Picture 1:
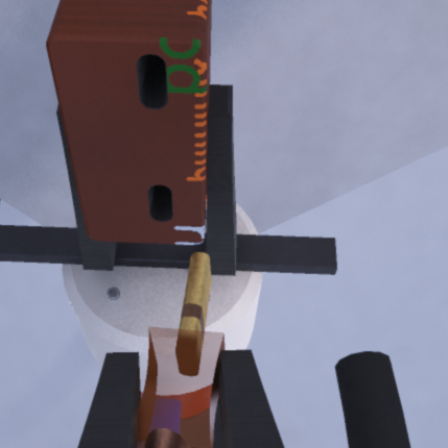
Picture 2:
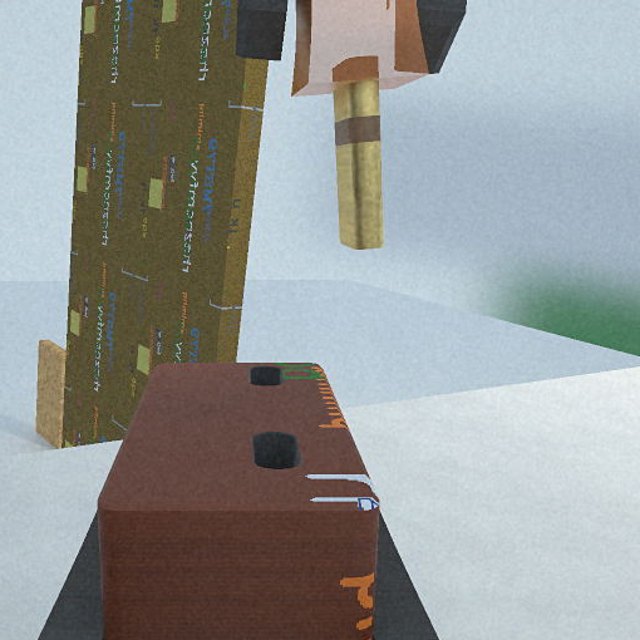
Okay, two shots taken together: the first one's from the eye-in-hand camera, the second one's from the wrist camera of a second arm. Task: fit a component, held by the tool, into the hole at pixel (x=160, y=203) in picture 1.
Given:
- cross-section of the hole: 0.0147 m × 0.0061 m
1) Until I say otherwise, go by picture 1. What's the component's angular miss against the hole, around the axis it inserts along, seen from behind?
4 degrees counterclockwise
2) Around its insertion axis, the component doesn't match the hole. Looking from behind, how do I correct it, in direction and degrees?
Clockwise by 4°
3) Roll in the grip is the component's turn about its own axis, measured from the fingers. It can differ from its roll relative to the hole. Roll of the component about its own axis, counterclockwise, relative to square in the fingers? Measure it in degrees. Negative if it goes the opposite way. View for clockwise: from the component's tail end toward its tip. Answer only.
4
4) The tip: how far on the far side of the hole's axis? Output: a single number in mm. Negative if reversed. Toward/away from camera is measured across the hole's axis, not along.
-10.4
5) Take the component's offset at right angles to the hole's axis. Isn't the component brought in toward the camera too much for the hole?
Yes
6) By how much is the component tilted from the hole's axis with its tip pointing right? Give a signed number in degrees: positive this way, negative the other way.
5
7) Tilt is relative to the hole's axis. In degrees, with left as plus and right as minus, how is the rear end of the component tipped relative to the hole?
+5°
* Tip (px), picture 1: (201, 268)
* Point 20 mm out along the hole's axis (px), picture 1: (154, 263)
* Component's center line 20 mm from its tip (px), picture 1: (190, 343)
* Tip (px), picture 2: (360, 245)
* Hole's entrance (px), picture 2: (275, 449)
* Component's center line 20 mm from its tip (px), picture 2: (355, 98)
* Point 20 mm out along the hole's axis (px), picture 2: (277, 309)
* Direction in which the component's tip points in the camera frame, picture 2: [0.08, 0.96, 0.26]
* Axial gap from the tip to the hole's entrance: 27.8 mm
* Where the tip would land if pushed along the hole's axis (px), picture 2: (353, 427)
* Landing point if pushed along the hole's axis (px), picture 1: (206, 181)
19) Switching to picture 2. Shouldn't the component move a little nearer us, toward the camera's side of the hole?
Yes
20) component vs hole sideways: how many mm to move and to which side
11.3 mm, left
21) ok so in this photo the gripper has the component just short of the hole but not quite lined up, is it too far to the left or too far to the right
too far to the right
